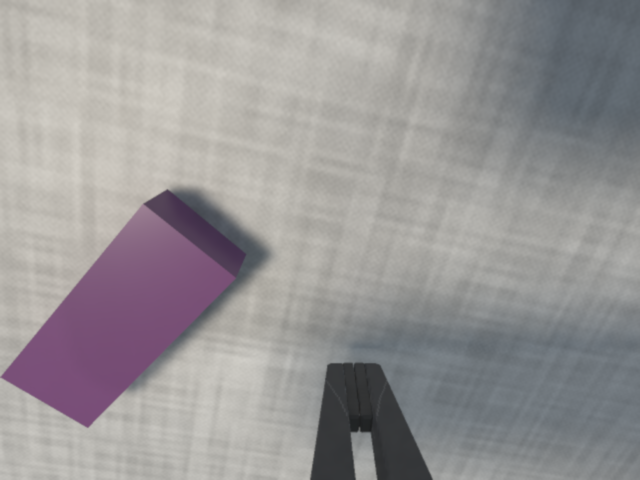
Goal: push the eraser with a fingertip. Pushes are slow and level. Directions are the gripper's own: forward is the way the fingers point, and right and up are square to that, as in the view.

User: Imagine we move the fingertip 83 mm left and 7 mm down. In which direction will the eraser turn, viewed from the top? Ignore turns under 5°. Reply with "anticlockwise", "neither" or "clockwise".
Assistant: clockwise
